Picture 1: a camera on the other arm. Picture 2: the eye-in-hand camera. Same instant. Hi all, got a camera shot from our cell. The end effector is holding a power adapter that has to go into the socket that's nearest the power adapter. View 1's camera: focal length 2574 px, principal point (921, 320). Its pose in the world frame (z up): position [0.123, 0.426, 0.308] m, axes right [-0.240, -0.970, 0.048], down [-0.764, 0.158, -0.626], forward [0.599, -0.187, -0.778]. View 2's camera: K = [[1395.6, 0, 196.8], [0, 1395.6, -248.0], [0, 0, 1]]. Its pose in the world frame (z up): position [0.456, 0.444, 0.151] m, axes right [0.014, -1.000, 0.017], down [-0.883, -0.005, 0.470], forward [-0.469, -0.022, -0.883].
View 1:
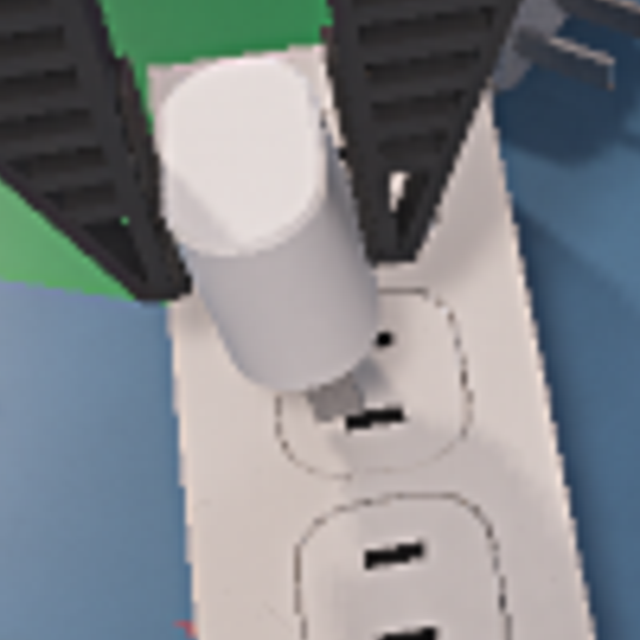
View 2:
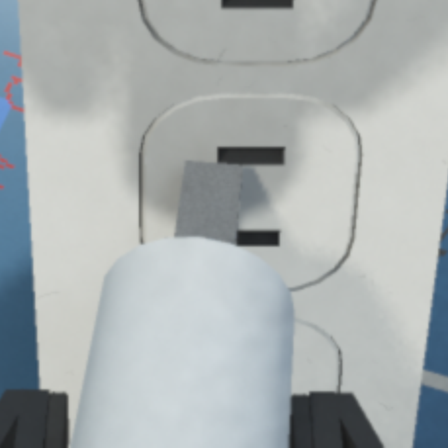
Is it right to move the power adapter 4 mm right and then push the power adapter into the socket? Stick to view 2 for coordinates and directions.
No. Swing the power adapter's rear end 7 degrees right, pivoting on its tip. Then make that move, and push it straight in.
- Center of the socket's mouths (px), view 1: (369, 379)
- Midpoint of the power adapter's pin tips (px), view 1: (336, 377)
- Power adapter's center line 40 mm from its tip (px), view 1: (253, 181)
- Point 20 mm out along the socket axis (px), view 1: (350, 283)
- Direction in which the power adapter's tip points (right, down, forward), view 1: [0.07, 0.60, 0.80]
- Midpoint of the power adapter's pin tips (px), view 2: (213, 207)
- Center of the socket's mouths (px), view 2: (249, 197)
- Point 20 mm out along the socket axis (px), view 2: (259, 347)
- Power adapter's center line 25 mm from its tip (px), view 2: (189, 404)
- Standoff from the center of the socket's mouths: 1 mm
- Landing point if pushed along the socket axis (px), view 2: (212, 197)
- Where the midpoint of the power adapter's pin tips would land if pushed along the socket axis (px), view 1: (338, 384)
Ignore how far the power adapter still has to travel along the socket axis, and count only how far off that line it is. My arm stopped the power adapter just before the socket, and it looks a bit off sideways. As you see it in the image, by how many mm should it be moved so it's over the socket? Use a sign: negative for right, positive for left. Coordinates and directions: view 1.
-4 mm
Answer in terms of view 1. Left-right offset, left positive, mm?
4 mm
